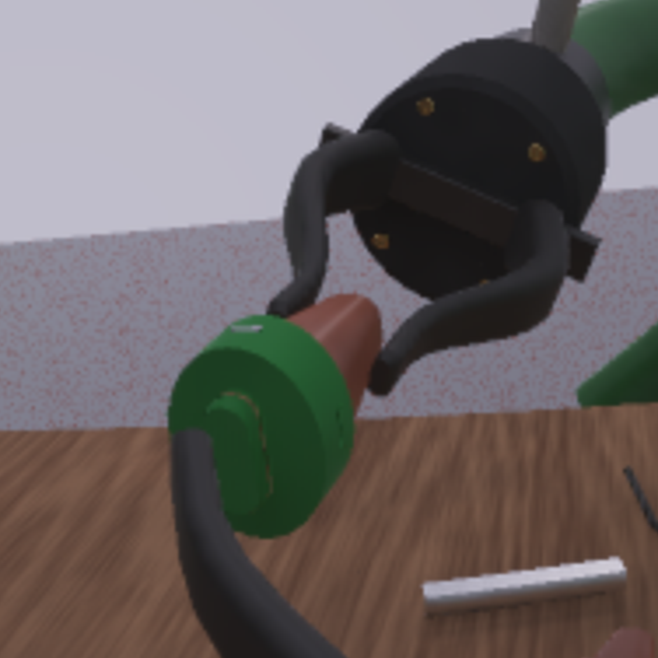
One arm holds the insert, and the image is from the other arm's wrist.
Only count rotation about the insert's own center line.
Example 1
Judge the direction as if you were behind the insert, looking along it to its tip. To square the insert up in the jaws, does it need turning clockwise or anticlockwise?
anticlockwise
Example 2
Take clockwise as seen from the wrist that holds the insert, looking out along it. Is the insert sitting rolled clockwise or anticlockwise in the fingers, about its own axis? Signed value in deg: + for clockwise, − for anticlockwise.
27
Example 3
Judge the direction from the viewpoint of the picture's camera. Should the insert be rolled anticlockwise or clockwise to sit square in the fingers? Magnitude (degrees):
clockwise, 27 degrees
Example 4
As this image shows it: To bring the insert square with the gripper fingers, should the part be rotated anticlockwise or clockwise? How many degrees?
clockwise, 27 degrees
